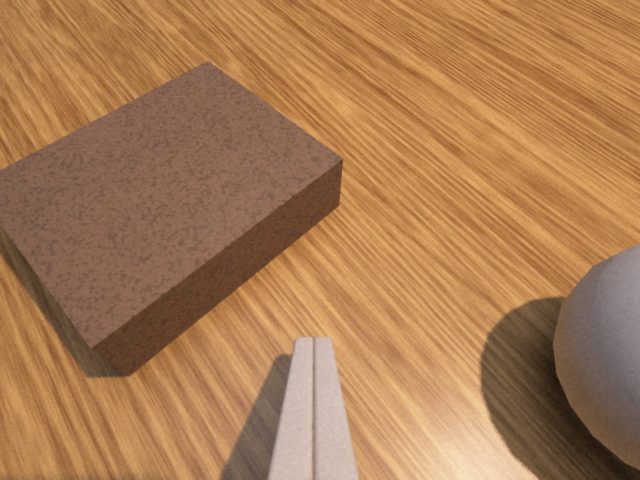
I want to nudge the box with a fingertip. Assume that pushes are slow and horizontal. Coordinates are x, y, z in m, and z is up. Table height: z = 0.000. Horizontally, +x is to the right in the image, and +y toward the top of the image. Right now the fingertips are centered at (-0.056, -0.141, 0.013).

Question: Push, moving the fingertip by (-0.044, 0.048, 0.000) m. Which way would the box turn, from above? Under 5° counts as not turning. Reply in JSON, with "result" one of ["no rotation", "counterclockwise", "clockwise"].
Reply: {"result": "no rotation"}

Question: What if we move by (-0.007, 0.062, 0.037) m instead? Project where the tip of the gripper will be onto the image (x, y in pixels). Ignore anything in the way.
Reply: (293, 97)

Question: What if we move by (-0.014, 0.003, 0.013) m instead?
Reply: (260, 318)
